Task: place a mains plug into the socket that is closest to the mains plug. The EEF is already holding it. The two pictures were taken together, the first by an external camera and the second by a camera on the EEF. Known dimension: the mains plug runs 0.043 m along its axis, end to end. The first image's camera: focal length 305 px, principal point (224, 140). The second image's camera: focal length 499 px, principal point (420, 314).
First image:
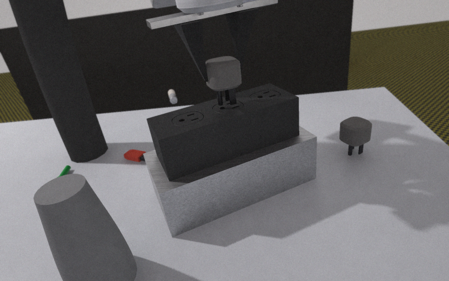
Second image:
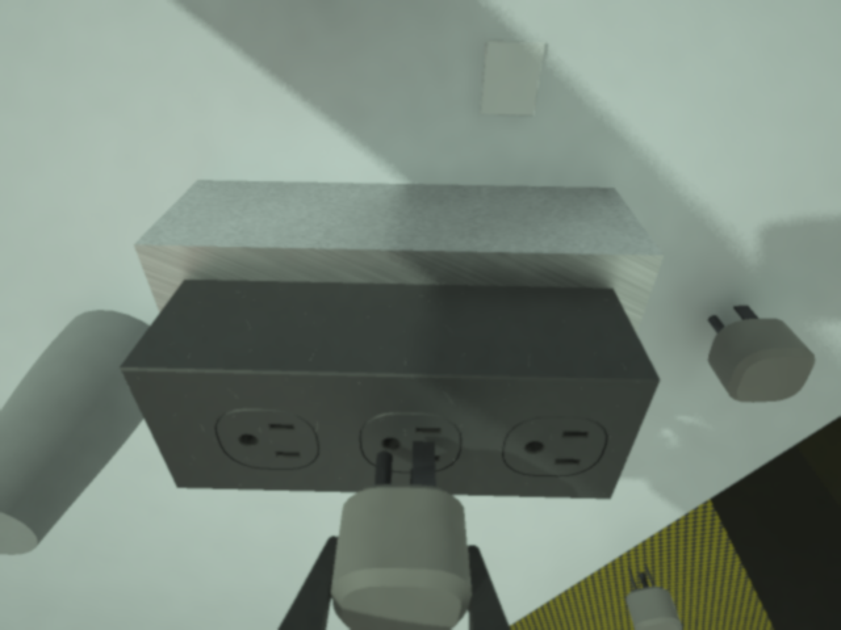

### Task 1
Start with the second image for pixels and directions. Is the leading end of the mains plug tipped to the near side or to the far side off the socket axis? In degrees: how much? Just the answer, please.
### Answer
0.1 degrees to the near side
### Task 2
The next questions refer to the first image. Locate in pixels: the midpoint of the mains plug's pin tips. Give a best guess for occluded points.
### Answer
(226, 103)
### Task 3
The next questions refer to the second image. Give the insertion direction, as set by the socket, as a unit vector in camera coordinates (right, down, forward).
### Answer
[0.02, -0.60, 0.80]
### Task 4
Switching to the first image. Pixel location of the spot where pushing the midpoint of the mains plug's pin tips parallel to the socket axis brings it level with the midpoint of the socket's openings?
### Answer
(226, 106)
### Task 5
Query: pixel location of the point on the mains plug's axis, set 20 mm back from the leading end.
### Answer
(224, 84)
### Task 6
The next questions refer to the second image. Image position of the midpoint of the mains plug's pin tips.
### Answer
(404, 455)
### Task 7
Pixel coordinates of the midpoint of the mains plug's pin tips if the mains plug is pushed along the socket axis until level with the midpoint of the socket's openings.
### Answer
(405, 445)
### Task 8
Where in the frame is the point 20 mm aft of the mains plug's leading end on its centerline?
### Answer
(403, 518)
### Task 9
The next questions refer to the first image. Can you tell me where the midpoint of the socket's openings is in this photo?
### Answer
(227, 106)
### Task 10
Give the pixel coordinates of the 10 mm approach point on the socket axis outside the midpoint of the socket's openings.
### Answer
(226, 97)
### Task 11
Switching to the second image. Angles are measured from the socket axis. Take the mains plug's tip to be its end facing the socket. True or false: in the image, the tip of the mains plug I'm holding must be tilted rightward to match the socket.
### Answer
True
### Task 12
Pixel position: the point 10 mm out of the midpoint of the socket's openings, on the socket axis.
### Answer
(409, 473)
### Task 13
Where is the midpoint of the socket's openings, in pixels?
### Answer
(410, 444)
